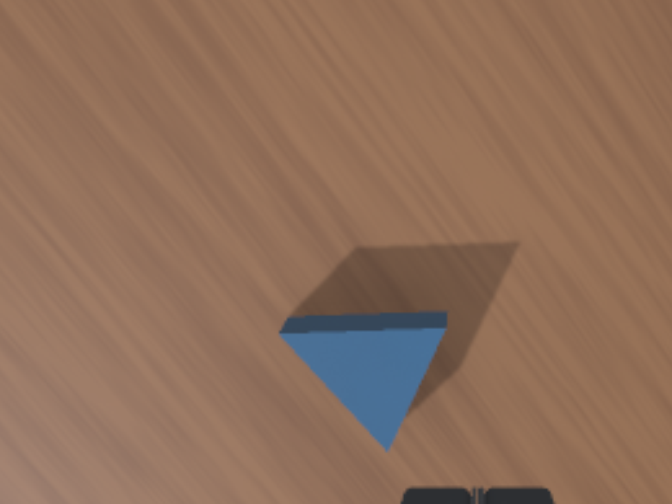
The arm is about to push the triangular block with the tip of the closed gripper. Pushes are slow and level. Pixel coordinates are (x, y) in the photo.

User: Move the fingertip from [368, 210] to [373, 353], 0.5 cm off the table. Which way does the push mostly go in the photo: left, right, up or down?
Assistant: down

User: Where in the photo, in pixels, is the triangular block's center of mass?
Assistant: [373, 362]

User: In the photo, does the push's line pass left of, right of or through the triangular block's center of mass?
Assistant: Through it

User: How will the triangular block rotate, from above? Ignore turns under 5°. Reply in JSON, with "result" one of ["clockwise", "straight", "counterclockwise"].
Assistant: {"result": "straight"}
